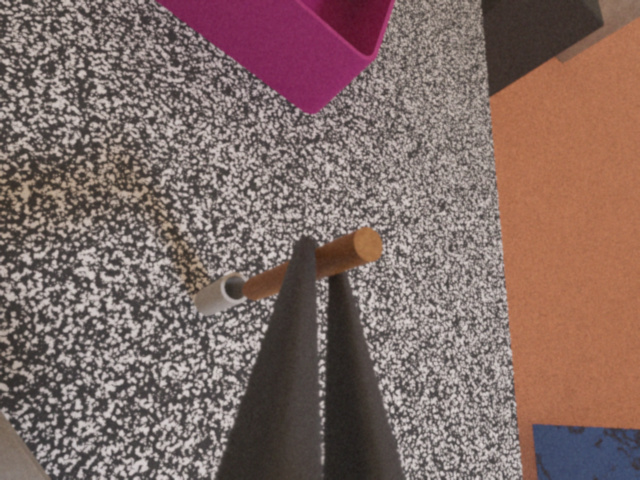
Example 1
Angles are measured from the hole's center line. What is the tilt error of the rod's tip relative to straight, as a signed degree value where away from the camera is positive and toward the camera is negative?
+3°
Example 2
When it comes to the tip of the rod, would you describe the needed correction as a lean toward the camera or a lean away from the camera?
Toward
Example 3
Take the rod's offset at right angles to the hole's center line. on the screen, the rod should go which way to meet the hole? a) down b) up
b
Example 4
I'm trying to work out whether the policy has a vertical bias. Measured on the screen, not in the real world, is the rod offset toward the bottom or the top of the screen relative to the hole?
Bottom
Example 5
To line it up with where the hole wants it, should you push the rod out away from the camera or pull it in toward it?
Pull in
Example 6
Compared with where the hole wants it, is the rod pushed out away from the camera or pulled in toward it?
Pushed out
